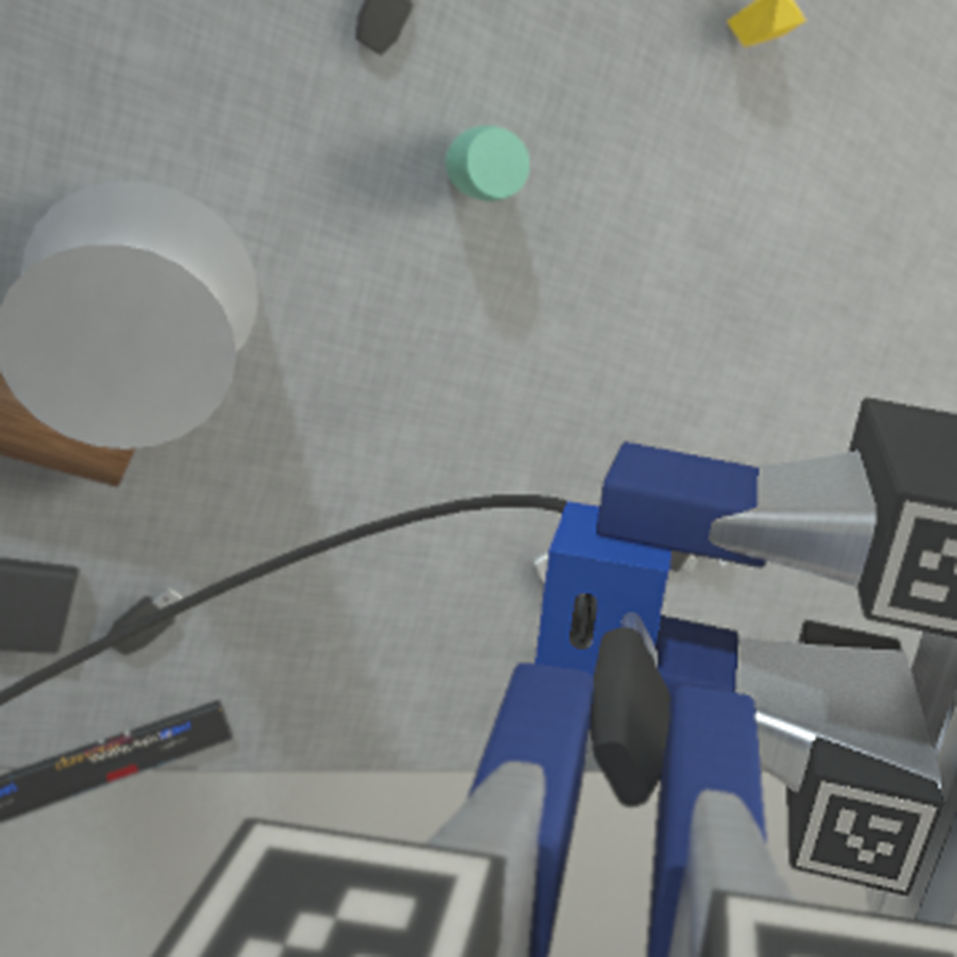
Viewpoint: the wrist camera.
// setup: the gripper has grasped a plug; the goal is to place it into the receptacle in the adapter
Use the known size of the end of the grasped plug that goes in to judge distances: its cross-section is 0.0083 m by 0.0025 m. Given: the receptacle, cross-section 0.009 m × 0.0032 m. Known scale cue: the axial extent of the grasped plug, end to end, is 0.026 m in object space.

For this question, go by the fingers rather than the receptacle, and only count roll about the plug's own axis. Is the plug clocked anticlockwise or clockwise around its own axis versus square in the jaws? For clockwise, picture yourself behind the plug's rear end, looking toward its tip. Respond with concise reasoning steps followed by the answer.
Across its tip, its midline runs from [631, 639] to [649, 634]
Square in the fingers, that would run from [631, 635] to [649, 638]
So it's rolled about 30° anticlockwise
Answer: Anticlockwise

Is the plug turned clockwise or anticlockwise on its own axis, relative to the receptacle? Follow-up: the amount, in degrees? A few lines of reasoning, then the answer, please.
Across its tip, its midline runs from [631, 639] to [649, 634]
Matched to the receptacle, that would run from [631, 635] to [649, 638]
So it's rolled about 32° anticlockwise
Answer: 32° anticlockwise

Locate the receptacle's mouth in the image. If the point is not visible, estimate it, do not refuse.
[583, 621]

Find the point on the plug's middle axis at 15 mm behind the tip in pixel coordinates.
[630, 709]

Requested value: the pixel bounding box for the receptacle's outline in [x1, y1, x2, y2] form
[569, 593, 597, 649]

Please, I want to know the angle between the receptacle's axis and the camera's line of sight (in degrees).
33

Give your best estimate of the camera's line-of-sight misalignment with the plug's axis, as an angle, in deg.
34

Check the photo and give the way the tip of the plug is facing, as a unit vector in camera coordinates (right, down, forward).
[0.09, -0.37, 0.93]

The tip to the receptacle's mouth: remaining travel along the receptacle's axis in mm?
1.4 mm

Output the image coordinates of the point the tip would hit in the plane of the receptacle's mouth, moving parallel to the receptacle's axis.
[641, 631]

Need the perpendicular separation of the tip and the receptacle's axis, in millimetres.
7.9

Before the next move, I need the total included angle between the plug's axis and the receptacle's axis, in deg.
0
